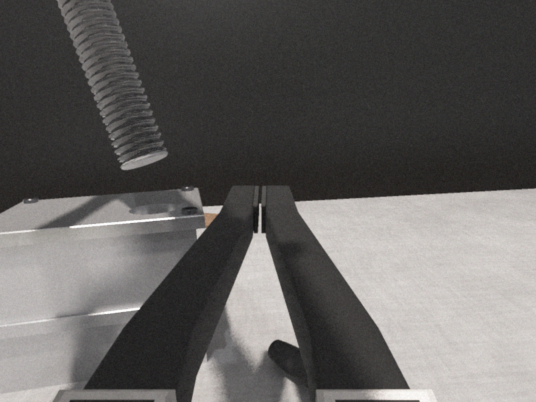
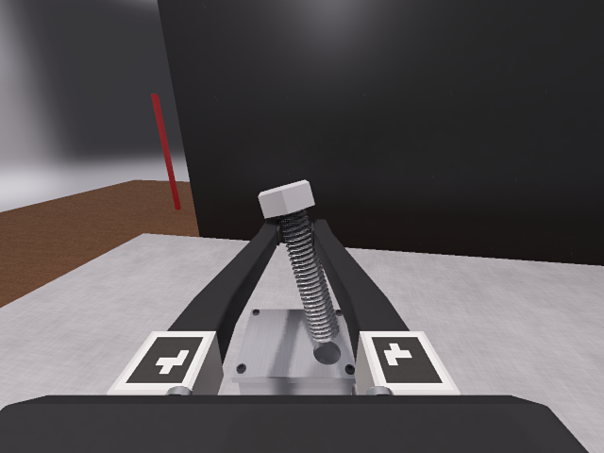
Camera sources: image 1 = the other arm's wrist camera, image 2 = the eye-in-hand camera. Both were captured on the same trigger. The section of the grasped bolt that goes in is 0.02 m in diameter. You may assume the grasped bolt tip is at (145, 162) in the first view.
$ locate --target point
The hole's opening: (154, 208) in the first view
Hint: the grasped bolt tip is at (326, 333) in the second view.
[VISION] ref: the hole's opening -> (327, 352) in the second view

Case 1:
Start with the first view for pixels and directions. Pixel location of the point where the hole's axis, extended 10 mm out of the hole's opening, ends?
(151, 185)

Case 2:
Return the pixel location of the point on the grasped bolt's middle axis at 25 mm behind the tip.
(123, 103)

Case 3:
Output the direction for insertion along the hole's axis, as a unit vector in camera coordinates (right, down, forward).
[0.04, 0.98, 0.20]

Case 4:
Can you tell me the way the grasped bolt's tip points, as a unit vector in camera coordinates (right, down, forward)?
[0.34, 0.94, 0.05]

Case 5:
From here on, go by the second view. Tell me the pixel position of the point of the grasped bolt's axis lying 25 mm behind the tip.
(317, 301)

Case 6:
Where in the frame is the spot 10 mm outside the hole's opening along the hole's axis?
(327, 342)

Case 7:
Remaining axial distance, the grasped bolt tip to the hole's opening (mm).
20 mm

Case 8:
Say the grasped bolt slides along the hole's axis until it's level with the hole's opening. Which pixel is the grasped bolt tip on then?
(325, 353)

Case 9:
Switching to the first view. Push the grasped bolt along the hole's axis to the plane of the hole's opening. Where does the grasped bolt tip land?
(150, 209)

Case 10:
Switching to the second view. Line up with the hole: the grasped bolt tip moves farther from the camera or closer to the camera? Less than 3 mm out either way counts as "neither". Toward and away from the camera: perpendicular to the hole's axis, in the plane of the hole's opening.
neither

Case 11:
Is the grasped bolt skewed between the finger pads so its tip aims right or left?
right

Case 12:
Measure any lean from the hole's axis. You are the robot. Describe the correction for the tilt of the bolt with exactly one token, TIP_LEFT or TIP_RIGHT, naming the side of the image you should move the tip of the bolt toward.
TIP_LEFT

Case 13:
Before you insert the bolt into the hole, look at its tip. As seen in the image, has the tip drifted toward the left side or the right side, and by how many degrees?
The right side, 17 degrees

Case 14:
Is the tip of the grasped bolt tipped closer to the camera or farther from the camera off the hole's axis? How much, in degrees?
10° closer
